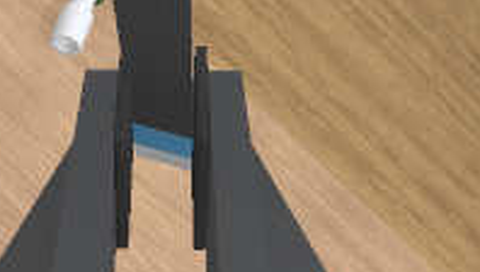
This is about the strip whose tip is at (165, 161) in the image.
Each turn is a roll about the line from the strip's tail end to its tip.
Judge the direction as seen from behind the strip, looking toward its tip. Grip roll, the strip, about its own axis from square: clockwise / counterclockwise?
clockwise

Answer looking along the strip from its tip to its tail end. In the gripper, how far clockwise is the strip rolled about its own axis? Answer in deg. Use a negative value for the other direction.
-17

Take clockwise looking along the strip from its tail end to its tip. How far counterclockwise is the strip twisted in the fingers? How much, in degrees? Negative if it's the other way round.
-17

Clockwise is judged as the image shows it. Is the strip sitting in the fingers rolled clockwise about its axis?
yes
